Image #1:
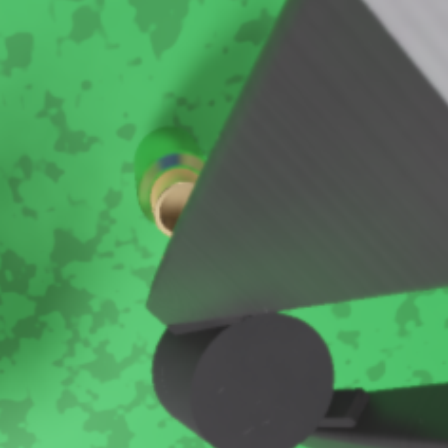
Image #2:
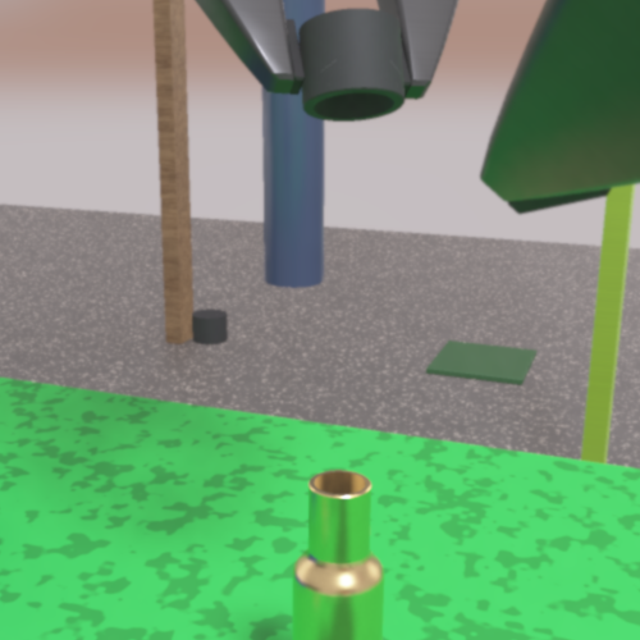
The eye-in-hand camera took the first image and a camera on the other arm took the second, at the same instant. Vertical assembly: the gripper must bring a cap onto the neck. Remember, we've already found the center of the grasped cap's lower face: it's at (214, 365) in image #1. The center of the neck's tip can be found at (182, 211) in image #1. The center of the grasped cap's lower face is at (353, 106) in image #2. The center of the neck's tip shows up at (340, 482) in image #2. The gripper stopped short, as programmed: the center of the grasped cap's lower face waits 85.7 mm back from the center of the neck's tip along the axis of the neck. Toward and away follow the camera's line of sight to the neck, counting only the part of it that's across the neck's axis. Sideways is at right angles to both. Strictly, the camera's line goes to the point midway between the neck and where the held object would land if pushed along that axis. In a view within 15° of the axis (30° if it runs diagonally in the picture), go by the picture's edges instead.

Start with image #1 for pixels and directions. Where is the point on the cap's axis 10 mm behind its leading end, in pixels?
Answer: (242, 379)
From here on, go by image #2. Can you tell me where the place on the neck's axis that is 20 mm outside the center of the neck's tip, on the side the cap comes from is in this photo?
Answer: (341, 402)
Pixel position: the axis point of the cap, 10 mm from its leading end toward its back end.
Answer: (350, 58)
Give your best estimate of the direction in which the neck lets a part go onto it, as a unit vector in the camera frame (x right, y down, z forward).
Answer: [-0.01, 0.96, 0.28]
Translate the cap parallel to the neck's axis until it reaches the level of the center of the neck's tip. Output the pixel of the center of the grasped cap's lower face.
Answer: (346, 488)
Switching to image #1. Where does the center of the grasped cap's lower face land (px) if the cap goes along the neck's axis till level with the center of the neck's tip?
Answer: (174, 221)
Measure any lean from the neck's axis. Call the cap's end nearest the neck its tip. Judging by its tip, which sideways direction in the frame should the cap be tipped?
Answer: Right
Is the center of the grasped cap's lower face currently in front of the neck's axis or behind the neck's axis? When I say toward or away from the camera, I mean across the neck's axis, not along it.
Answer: Behind
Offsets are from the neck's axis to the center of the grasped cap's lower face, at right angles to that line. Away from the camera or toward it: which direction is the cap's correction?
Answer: Toward the camera.
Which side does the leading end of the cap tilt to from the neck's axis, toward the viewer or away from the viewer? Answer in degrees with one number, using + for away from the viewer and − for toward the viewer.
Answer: 8
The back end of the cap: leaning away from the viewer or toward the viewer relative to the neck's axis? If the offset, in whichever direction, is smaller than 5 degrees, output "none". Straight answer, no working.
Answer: Toward
